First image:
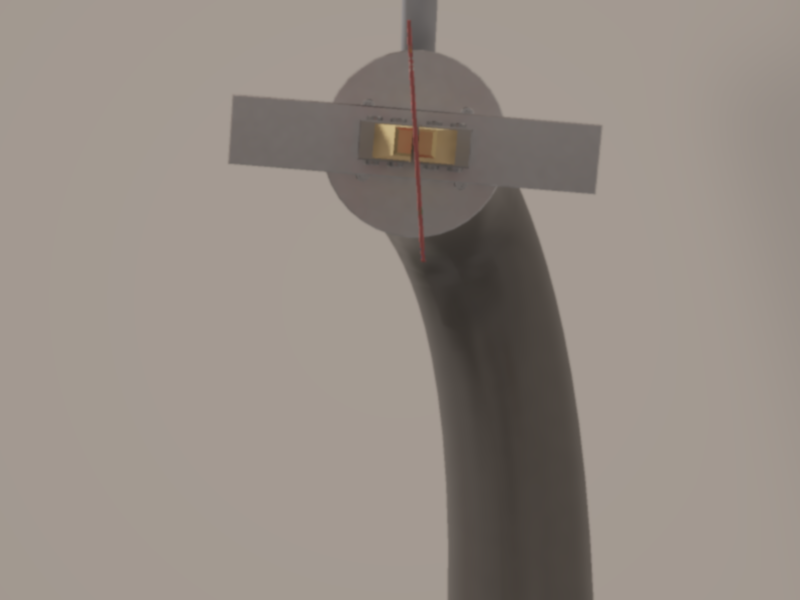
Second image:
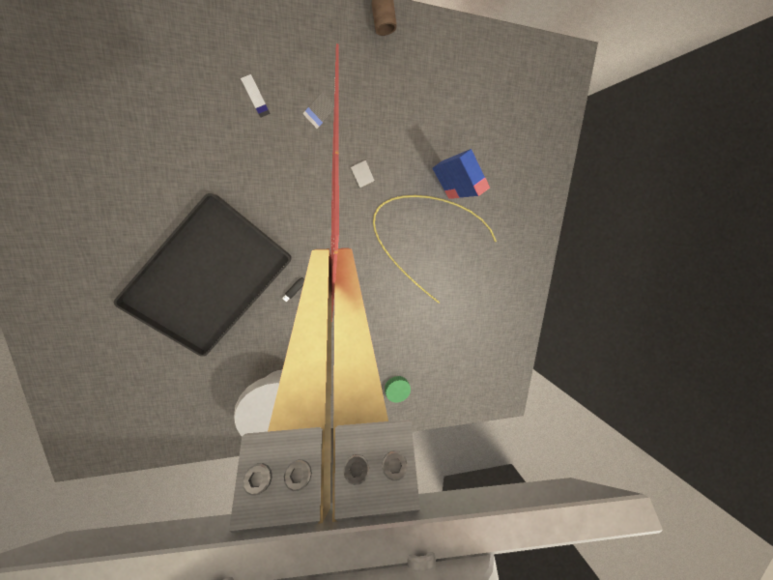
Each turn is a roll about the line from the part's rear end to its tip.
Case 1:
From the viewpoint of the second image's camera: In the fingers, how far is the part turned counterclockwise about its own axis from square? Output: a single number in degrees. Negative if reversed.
-8.3
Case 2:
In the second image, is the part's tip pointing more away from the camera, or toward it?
away
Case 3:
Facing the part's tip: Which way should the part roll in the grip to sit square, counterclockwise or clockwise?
clockwise
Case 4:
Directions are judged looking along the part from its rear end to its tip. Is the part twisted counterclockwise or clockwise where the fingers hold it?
clockwise
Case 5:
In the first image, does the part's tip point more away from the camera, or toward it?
toward
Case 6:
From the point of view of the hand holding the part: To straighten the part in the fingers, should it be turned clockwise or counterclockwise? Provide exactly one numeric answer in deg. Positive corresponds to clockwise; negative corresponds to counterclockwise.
-8.3
